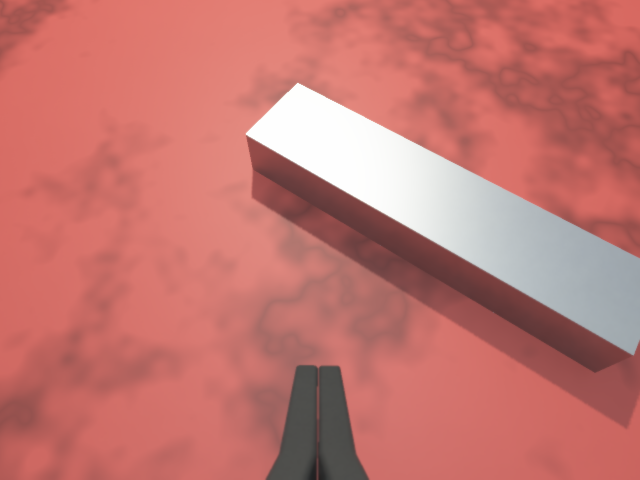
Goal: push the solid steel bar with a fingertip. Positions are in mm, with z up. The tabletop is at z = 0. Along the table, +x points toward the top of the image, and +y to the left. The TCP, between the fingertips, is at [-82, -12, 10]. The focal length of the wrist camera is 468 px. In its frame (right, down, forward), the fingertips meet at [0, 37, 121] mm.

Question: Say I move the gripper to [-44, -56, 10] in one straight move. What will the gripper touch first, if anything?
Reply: The solid steel bar
